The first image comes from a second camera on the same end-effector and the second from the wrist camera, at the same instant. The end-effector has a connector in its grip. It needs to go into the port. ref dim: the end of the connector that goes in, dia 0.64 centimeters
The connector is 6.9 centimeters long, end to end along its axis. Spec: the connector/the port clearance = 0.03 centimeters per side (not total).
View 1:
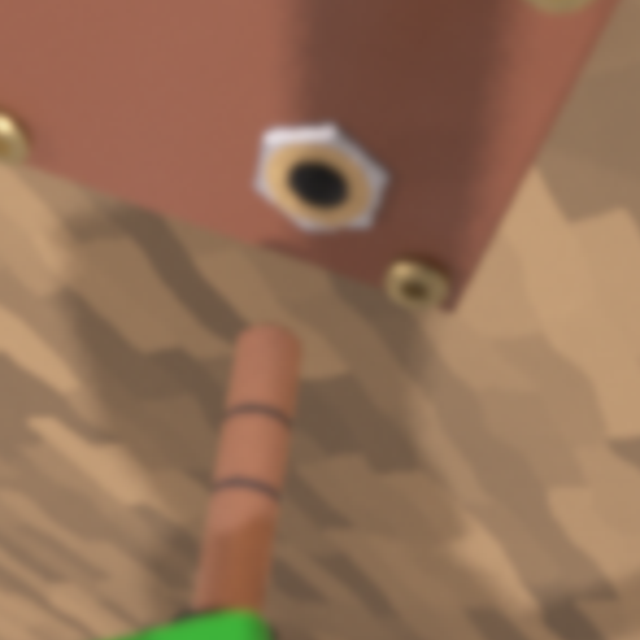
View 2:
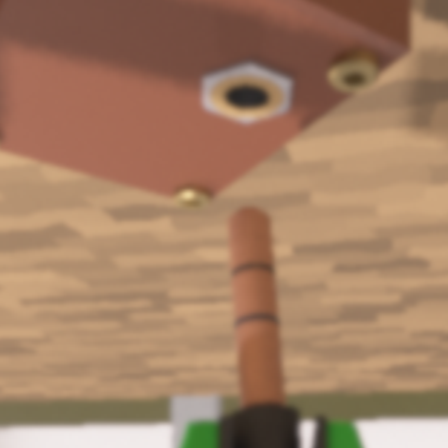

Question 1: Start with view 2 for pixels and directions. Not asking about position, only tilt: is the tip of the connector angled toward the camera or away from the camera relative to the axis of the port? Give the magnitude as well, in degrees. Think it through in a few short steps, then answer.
If it were straight, the connector would be seen about 67° from end-on
It's seen about 59° from end-on
Its rear end leans 67 - 59 = 8° toward the camera, so its tip points away from the camera
=> 8 degrees away
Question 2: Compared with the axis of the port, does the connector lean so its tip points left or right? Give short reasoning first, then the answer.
Tip at [248, 215]
30 mm back along its center line: [264, 415]
If it were straight, that would be at [246, 421]
The difference has a component of 17.2 px right
At about 7.2 px/mm, that's 17.2 / 7.2 = 2.4 mm
Its rear end leans asin(2.4 / 30) = 5° that way, so its tip points left
=> Left
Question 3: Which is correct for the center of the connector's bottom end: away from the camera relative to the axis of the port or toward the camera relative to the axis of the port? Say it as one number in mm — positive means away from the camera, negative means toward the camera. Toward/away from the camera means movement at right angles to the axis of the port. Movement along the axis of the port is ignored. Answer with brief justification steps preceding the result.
View 2: tip at [248, 215], port at [247, 97]
View 1: tip at [272, 337], port at [317, 184]
Let g be the gap along the axis, d the offset away from view 2's camera, and s the offset to the right in view 2
s ≈ 0.4 mm
In view 2 it looks 15.0 mm out along the axis: 0.86 g + 0.51 d = 15.0
In view 1 it looks 0.7 mm across the axis (right is positive): -0.83 d + 0.56 s = 0.7
Solving: g = 17.8 mm, d = -0.6 mm
=> -0.6
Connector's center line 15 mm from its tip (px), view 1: [249, 479]
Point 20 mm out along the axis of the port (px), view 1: [258, 354]
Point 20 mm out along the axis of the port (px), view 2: [245, 231]
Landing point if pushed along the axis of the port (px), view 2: [250, 95]
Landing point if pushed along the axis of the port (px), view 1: [324, 187]
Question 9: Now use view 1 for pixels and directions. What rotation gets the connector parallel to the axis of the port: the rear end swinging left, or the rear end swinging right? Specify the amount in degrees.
9 degrees left
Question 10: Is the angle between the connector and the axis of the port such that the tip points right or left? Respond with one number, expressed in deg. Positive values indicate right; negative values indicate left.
-9
